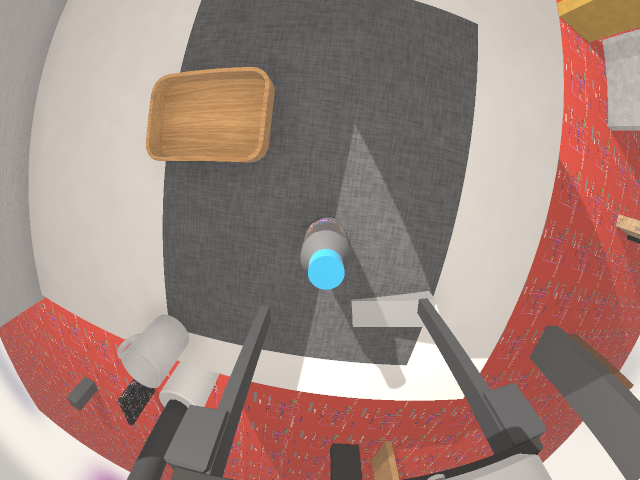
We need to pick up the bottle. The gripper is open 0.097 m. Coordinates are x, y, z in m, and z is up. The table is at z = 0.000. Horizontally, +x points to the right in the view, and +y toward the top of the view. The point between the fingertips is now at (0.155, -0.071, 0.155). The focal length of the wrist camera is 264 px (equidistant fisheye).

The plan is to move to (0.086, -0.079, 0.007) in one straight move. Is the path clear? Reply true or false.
false
